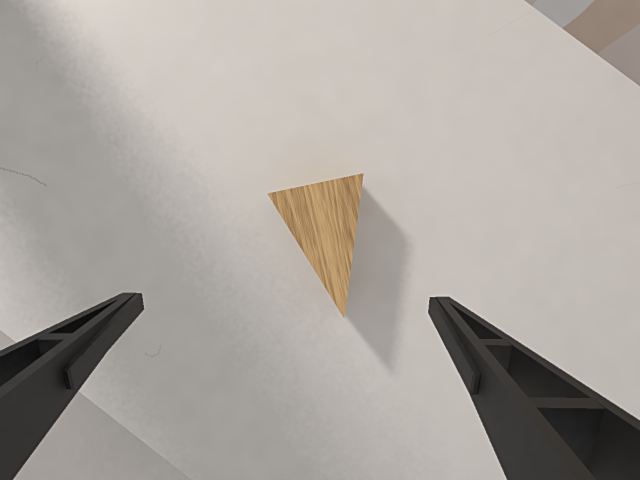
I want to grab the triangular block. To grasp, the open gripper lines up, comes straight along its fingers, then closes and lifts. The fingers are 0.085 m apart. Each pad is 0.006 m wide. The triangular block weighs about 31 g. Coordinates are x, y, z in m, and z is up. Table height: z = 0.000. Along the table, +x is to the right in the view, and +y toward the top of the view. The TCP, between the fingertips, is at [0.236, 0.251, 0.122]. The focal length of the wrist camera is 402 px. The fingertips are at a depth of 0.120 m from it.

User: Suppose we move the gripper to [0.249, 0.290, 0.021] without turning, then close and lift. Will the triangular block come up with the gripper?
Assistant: Yes

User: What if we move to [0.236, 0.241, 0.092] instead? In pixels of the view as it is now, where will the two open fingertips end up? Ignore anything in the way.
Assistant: [178, 318] and [407, 321]

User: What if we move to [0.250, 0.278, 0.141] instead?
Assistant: [169, 202] and [504, 207]

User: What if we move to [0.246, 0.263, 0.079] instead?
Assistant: [216, 257] and [425, 260]

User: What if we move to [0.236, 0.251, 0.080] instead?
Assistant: [189, 288] and [400, 290]

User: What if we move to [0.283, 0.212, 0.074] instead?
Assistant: [307, 381] and [512, 384]

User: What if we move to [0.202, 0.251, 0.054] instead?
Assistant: [136, 282] and [318, 285]

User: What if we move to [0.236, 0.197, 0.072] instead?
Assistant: [194, 414] and [397, 417]

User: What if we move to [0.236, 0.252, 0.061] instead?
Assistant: [203, 281] and [391, 284]
